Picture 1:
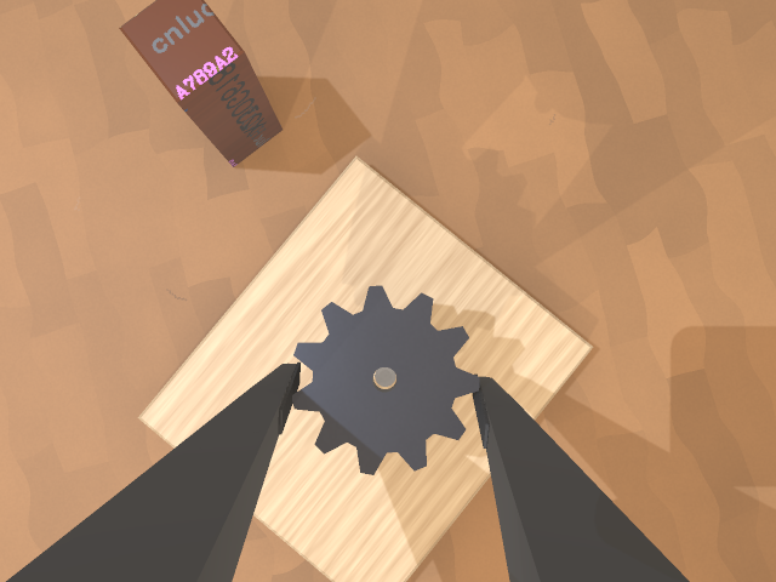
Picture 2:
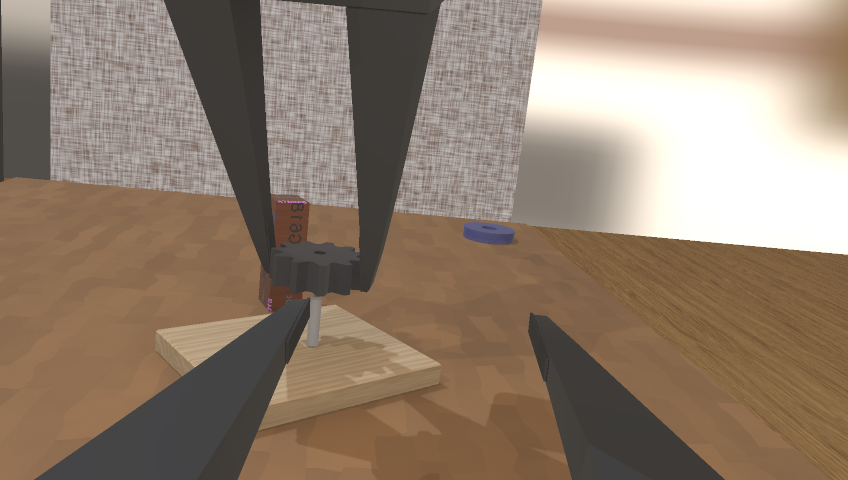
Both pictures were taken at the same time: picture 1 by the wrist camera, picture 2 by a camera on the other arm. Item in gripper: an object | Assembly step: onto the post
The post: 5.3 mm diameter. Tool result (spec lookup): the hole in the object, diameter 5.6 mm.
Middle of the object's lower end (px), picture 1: (385, 377)
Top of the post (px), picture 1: (385, 376)
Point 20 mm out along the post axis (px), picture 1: (384, 379)
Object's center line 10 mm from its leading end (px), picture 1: (384, 379)
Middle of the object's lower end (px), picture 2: (317, 281)
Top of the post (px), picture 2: (316, 296)
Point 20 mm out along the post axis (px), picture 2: (319, 252)
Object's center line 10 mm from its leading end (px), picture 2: (319, 259)
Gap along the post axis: 6.9 mm
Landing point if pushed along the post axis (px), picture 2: (316, 296)
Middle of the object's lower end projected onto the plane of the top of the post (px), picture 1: (385, 376)
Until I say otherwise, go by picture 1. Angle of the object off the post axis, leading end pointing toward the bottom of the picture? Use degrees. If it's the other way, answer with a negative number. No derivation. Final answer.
0
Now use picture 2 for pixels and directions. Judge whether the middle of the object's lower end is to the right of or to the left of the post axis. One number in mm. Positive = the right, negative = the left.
0.0
